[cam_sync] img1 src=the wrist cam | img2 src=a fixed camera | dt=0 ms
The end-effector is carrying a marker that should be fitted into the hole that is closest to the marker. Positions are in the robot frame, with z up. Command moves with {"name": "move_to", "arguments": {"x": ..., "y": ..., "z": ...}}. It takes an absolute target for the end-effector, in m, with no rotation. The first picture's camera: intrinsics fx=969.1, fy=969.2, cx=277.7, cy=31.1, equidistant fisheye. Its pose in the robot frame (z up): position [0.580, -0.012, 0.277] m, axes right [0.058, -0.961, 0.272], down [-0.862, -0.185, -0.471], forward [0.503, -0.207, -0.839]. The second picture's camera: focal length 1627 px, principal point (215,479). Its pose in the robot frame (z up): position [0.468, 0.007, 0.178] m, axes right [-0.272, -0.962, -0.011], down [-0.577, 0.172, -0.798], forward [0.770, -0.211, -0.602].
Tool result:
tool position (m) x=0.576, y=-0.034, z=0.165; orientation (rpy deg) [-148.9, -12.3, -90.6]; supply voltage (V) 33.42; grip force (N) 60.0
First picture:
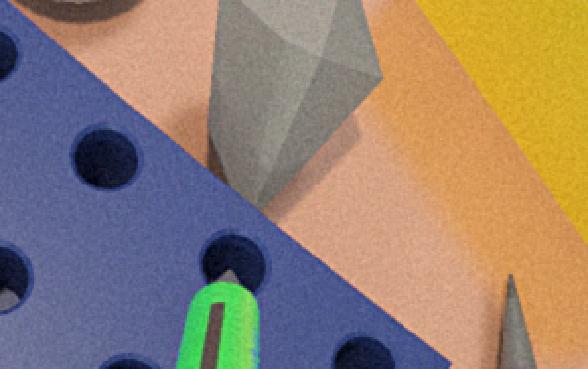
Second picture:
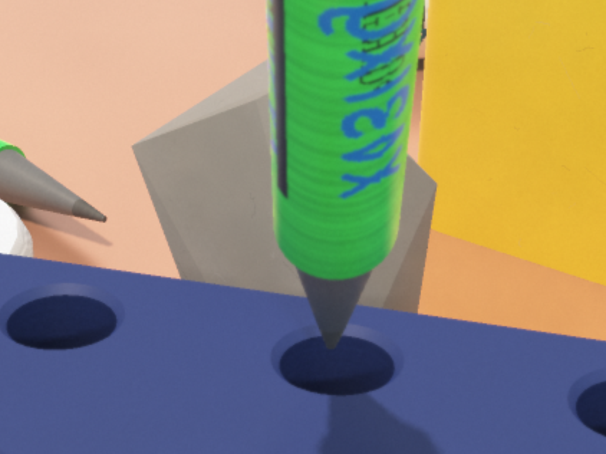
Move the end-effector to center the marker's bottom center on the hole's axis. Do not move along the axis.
{"name": "move_to", "arguments": {"x": 0.580, "y": -0.036, "z": 0.165}}

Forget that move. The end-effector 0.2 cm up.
{"name": "move_to", "arguments": {"x": 0.576, "y": -0.034, "z": 0.167}}
